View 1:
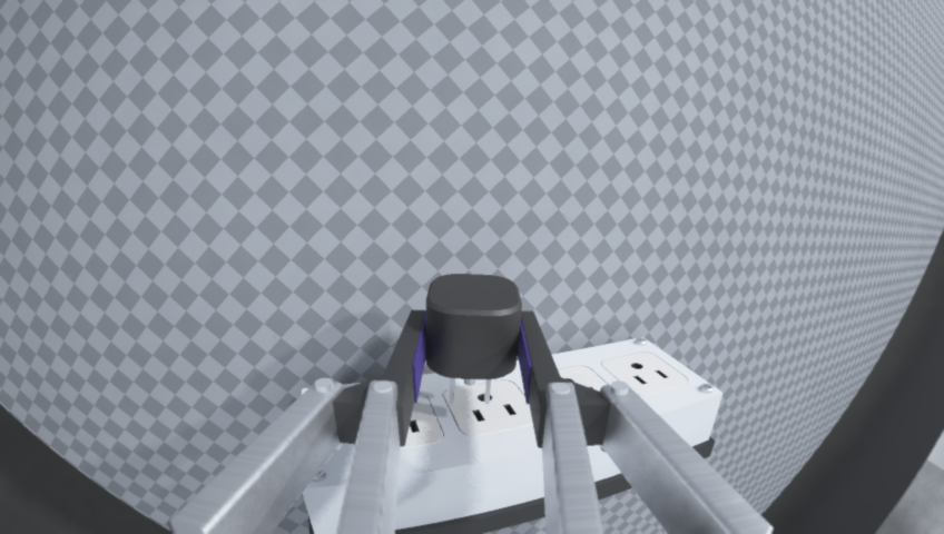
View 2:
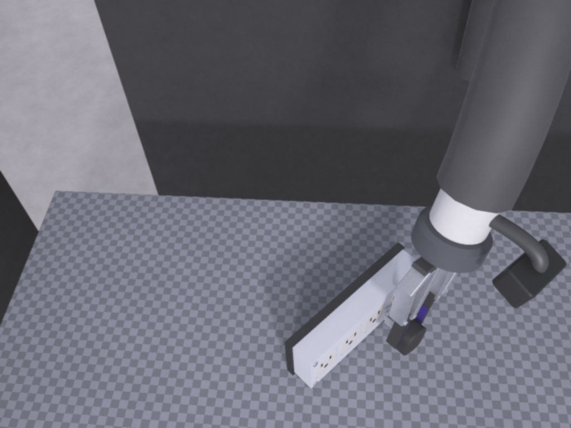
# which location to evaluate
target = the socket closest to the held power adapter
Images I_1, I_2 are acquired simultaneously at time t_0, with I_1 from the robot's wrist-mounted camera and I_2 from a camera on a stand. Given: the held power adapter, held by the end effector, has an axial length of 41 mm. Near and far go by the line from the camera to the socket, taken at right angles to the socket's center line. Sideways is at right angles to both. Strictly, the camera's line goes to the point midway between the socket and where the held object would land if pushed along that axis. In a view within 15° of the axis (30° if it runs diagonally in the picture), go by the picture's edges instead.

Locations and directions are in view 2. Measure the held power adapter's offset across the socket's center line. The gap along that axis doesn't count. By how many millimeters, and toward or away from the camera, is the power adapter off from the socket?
1.8 mm away from the camera.
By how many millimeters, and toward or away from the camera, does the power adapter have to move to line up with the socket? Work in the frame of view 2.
1.8 mm toward the camera.
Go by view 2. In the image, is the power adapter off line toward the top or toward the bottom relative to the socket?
Toward the top
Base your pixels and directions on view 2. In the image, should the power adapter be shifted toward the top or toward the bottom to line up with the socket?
Toward the bottom
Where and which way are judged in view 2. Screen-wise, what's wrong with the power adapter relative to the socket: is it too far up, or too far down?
It's too far up on the screen.
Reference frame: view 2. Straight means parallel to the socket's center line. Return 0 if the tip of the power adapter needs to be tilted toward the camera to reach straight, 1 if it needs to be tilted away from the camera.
0
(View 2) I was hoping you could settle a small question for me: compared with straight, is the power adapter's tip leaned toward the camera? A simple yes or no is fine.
No
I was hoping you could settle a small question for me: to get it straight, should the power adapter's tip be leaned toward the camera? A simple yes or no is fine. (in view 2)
Yes
